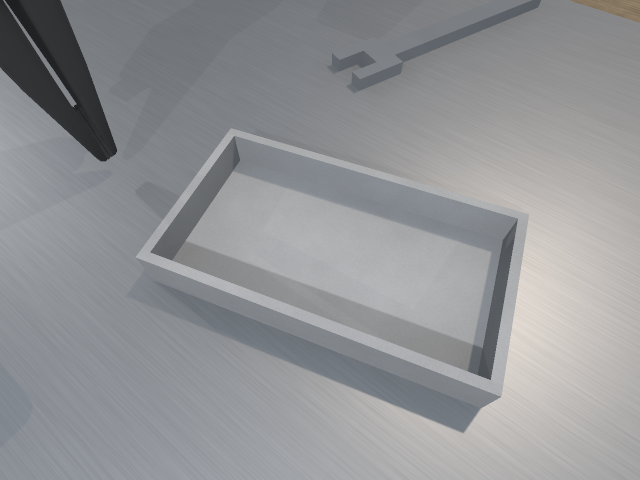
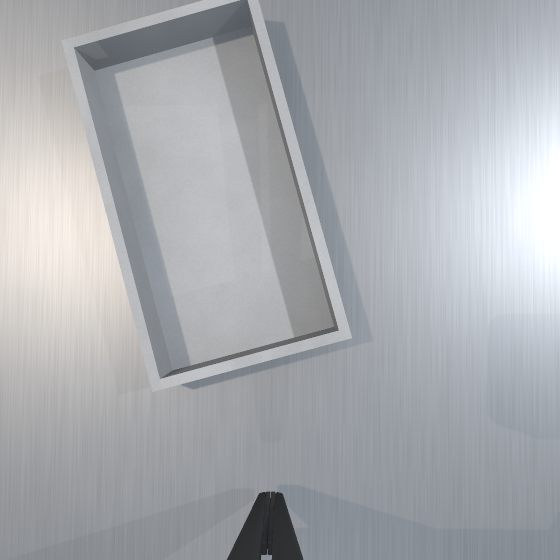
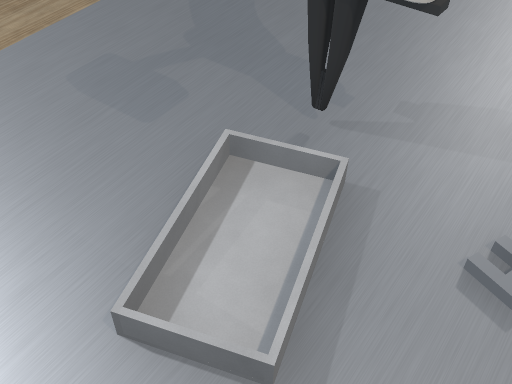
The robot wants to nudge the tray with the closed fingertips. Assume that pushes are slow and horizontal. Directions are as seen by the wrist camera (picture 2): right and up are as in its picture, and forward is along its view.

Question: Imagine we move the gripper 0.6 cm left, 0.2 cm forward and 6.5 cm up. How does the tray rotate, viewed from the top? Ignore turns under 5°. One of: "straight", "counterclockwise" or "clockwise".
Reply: straight

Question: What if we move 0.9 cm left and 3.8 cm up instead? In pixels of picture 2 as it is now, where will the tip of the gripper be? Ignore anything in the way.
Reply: (247, 400)
